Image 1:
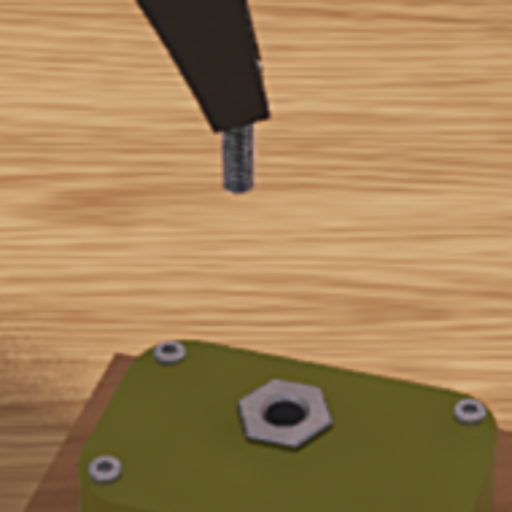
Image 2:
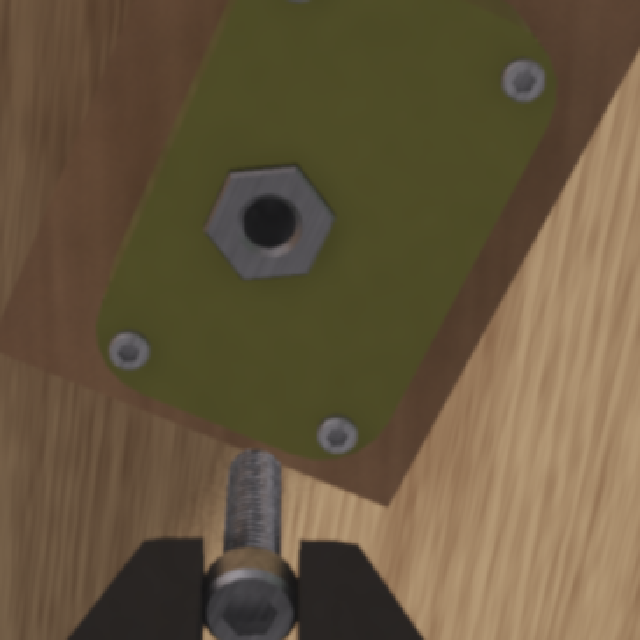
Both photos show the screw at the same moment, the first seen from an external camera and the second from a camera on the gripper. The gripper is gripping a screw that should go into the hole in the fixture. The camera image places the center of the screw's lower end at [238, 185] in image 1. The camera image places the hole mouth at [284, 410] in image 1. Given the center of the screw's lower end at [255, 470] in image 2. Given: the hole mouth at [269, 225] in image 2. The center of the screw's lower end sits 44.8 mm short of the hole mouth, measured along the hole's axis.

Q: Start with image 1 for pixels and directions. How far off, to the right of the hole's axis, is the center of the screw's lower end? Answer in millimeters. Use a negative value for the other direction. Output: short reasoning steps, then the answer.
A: Tip at [238, 185], hole at [284, 410]
Gap along the axis ≈ 44.8 mm
Pushed straight in, it lands at [240, 410]
Its miss has a component of 44.6 px left
Scale that way ≈ 6.25 px/mm
Offset = 44.6 / 6.25 = 7.1 mm
Answer: -7.1
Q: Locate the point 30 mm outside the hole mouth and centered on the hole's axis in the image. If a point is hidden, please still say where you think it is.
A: [285, 263]
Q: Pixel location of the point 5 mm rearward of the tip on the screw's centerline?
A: [238, 158]
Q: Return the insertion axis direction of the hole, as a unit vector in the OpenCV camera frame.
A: [-0.05, 0.85, 0.52]
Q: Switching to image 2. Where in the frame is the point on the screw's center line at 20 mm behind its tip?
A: [250, 602]
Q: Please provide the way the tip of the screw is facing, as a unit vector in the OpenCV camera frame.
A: [0.02, -0.34, 0.94]
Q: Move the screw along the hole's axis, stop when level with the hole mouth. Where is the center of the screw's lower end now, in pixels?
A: [262, 279]
